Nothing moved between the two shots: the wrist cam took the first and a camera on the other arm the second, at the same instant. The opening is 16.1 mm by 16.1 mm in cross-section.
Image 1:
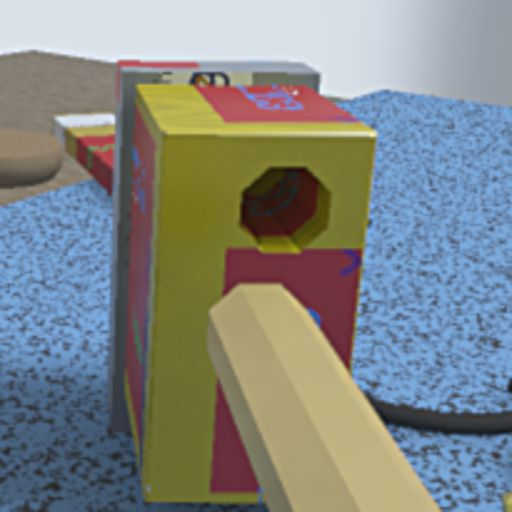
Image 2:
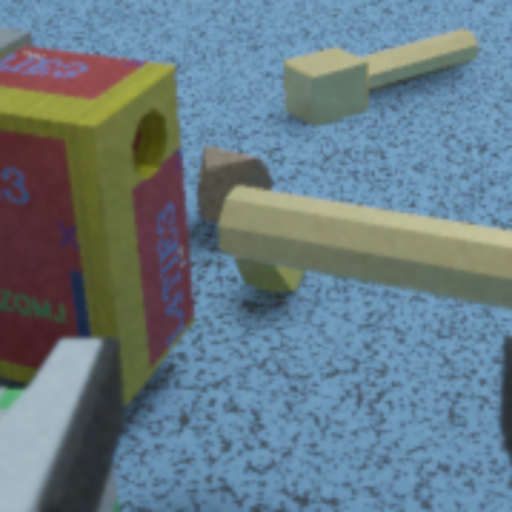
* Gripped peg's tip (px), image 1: (256, 329)
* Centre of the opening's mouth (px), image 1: (284, 209)
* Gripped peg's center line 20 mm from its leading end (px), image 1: (292, 398)
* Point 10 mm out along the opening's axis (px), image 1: (300, 229)
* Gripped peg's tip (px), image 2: (233, 221)
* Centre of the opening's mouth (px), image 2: (150, 143)
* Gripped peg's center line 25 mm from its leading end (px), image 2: (339, 240)
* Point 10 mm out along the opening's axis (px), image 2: (188, 149)
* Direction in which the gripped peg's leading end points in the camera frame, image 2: [-0.93, -0.13, 0.33]
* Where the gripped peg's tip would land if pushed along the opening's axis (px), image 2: (132, 202)
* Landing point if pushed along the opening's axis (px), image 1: (222, 264)

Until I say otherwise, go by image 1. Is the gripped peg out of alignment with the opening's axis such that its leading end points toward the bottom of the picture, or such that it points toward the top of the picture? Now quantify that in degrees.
0 deg

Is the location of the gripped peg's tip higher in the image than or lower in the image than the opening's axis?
Lower

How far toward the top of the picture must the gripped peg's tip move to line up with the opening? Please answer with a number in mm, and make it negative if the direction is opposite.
10
